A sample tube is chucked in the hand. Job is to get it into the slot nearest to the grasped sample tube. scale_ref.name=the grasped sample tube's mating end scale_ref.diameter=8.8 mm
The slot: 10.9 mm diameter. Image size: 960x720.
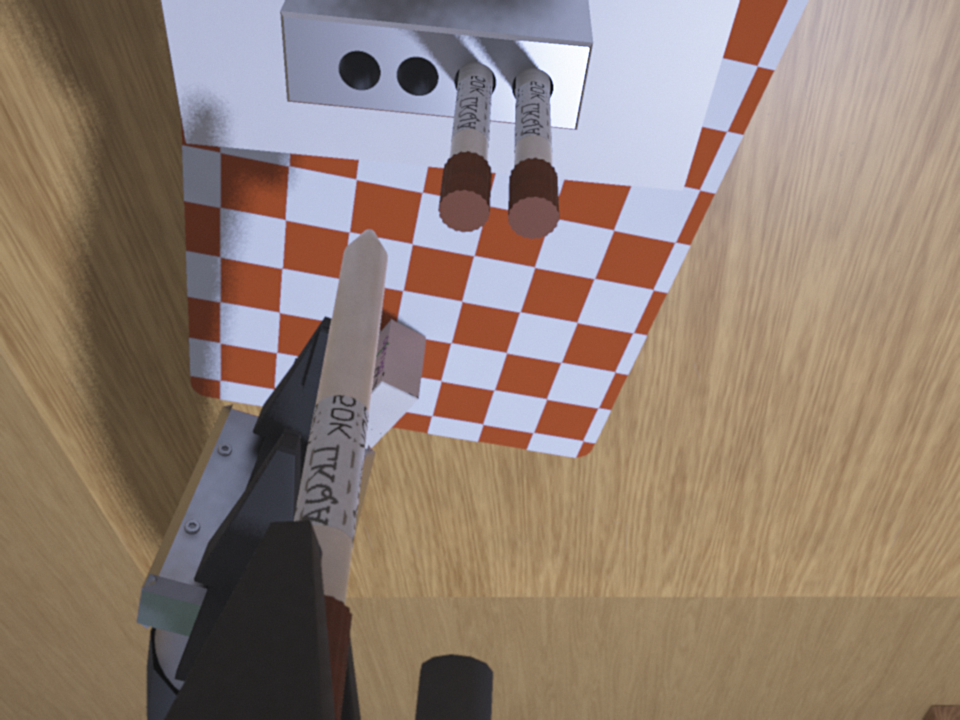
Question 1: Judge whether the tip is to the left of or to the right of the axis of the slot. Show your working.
Tip at [369, 233], slot at [417, 76]
Gap along the axis ≈ 65.2 mm
Pushed straight in, it lands at [402, 78]
Its miss has a component of 15.0 px to the left
Scale that way ≈ 3.96 px/mm
Offset = 15.0 / 3.96 = 3.8 mm
So: Left
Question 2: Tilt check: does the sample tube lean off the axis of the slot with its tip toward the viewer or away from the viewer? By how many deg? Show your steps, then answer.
Tip at [369, 233]
50 mm back along its center line: [341, 414]
If it were straight, that would be at [330, 419]
The difference has a component of 6.9 px toward the viewer
At about 3.95 px/mm, that's 6.9 / 3.95 = 1.7 mm
Its rear end leans asin(1.7 / 50) = 2° that way, so its tip points away from the viewer
So: 2° away
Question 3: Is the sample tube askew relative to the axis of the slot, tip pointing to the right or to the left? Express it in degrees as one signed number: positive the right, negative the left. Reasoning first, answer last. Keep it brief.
Tip at [369, 233]
50 mm back along its center line: [341, 414]
If it were straight, that would be at [330, 419]
The difference has a component of 9.8 px to the right
At about 6.2 px/mm, that's 9.8 / 6.2 = 1.6 mm
Its rear end leans asin(1.6 / 50) = 2° that way, so its tip points to the left
So: -2
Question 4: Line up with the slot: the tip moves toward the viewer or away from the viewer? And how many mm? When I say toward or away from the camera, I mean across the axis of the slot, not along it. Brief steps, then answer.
Tip at [369, 233], slot at [417, 76]
Gap along the axis ≈ 65.2 mm
Pushed straight in, it lands at [402, 78]
Its miss has a component of 5.3 px away from the viewer
Scale that way ≈ 3.6 px/mm
Offset = 5.3 / 3.6 = 1.5 mm
So: 1.5 mm toward
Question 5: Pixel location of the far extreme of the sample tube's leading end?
[368, 237]
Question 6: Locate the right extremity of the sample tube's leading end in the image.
[374, 234]
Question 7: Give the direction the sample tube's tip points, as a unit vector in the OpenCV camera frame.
[0.00, -0.69, 0.72]
